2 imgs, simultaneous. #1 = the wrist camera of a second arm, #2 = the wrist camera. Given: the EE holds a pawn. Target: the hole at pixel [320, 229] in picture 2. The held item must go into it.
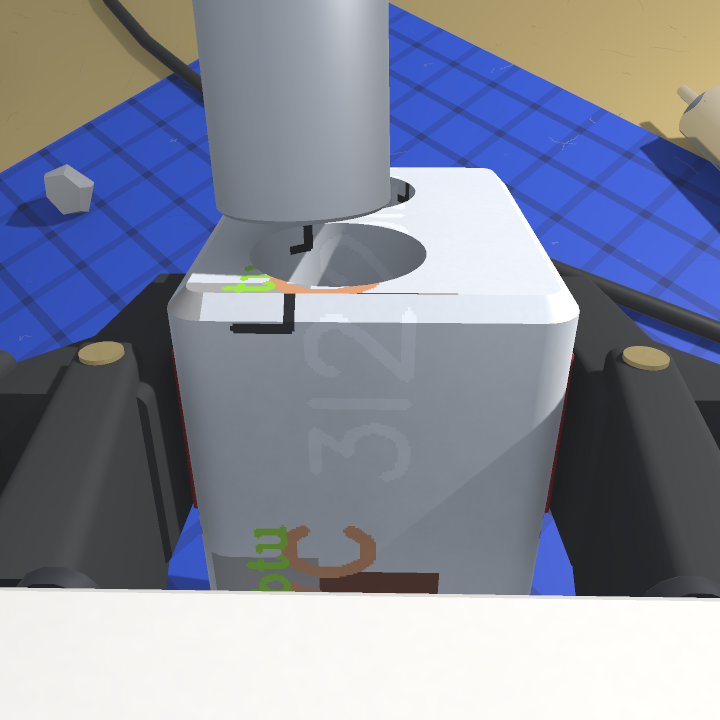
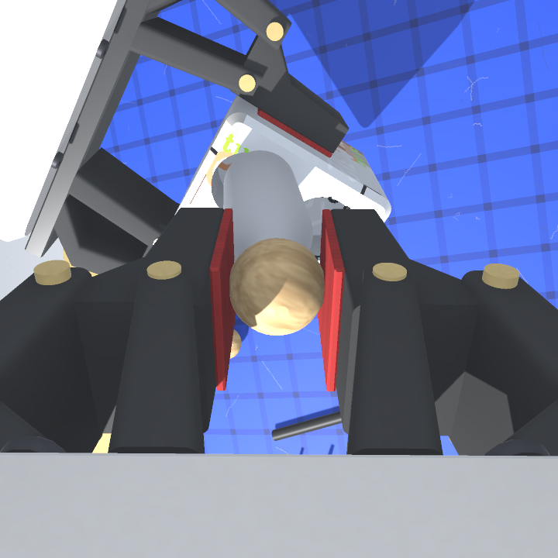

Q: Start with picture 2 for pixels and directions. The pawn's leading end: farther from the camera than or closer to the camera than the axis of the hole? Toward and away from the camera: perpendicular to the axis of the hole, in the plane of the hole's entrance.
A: Closer

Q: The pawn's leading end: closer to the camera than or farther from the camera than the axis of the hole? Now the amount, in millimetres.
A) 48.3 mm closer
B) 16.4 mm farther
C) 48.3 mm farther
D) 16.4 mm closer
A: D

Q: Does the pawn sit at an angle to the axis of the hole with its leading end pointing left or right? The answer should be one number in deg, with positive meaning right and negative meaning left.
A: -5

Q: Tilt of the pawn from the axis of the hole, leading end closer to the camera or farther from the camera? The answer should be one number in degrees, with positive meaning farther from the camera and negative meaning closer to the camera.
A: -1

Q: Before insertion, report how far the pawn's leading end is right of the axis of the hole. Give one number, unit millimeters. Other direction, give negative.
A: -16.8
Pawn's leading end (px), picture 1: [304, 205]
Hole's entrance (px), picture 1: [346, 190]
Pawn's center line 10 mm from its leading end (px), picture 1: [298, 114]
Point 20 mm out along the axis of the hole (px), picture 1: [344, 43]
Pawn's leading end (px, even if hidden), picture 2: [259, 185]
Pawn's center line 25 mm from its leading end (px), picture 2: [265, 219]
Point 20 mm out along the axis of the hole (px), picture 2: [325, 258]
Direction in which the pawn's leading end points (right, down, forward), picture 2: [-0.09, -0.48, 0.87]
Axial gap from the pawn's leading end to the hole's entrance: 4.8 mm
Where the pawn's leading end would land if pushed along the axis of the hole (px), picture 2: [260, 180]
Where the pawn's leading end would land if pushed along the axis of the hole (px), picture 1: [305, 244]
